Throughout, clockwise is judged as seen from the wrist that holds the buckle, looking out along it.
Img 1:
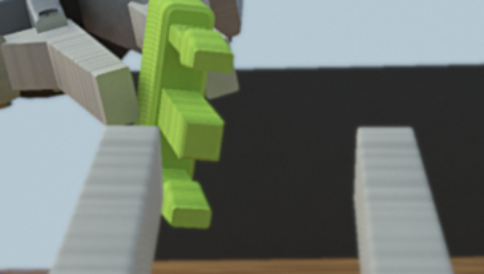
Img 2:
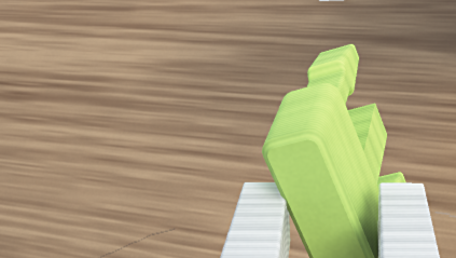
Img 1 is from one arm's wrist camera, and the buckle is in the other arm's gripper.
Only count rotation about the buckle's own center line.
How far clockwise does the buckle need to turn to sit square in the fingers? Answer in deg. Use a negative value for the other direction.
19.9

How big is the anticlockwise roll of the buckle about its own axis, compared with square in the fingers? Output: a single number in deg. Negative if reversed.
19.9
